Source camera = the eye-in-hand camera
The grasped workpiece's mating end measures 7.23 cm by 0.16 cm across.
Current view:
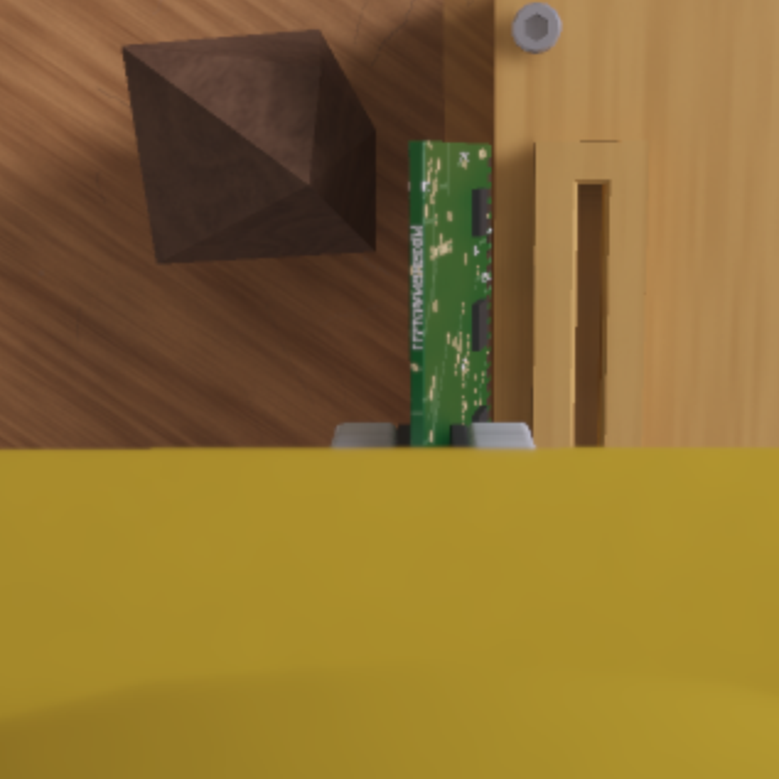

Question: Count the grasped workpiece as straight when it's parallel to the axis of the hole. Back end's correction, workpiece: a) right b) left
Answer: a

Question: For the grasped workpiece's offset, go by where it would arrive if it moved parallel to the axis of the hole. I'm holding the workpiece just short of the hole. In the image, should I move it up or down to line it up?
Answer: down

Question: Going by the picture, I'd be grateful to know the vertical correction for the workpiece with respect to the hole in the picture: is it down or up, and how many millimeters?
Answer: Down, 6.2 mm

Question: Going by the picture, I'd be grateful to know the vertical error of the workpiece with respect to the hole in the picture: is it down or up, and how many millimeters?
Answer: Up, 6.2 mm

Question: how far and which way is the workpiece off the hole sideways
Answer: 14.3 mm left

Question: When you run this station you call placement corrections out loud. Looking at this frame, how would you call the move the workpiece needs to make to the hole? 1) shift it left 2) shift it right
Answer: 2
